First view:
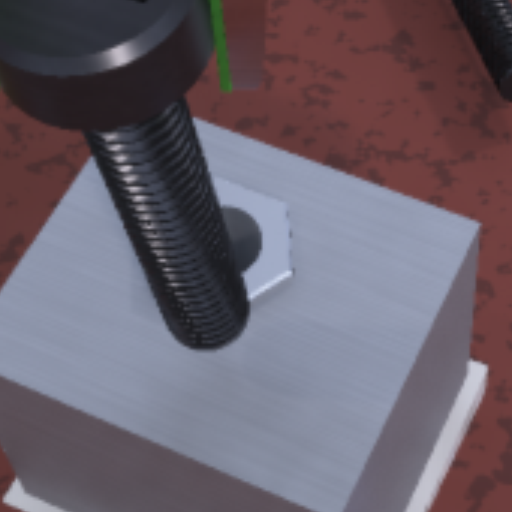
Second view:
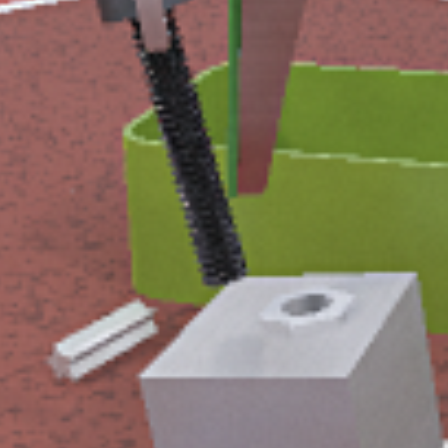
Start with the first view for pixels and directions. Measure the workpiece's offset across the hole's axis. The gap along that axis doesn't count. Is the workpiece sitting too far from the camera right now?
No
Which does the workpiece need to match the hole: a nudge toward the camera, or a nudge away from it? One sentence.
It needs a nudge away from the camera.
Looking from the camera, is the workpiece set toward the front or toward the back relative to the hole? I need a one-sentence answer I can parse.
It is set toward the front.
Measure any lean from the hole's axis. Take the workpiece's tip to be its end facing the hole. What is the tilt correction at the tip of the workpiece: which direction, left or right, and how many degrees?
Left, 4°
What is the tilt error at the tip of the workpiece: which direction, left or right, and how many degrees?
Right, 4°
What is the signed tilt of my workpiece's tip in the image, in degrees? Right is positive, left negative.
4°
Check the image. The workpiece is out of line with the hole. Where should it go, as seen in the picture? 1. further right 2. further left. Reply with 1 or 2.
1
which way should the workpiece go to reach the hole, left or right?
right
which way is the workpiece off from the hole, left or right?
left
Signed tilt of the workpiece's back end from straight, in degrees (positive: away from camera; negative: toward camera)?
-4°
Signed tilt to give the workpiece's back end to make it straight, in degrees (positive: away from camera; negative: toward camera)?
+4°
